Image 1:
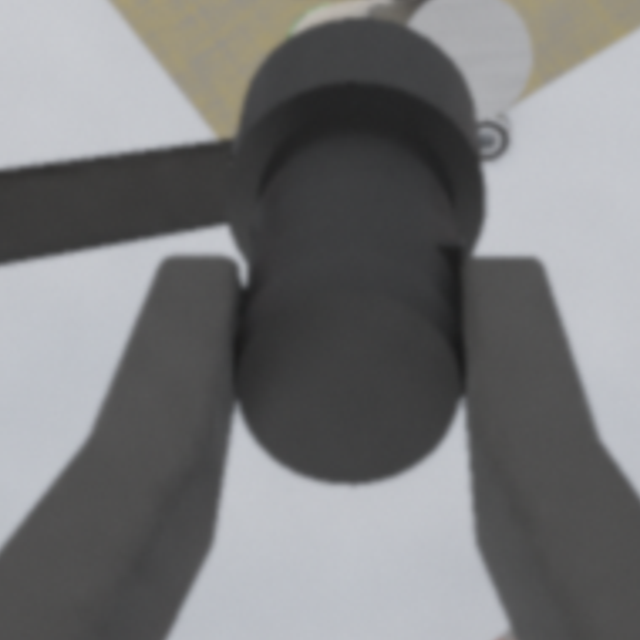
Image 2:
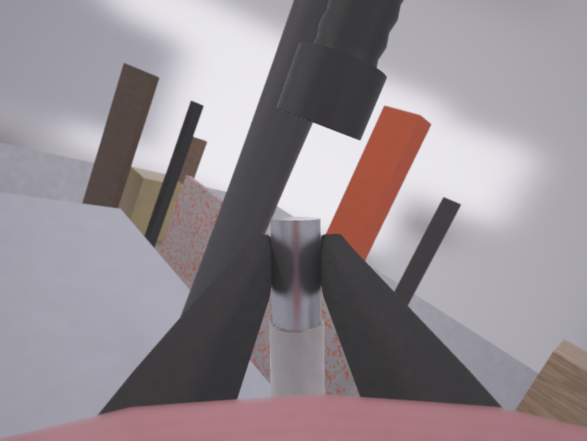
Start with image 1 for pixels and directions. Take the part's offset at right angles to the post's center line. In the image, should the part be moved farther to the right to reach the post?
Yes
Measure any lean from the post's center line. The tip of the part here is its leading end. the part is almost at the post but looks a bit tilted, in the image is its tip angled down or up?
its tip is angled up.
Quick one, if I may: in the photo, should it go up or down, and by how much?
Up, 8.6 mm
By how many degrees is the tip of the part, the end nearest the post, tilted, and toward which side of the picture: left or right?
10° to the right
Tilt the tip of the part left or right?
Left
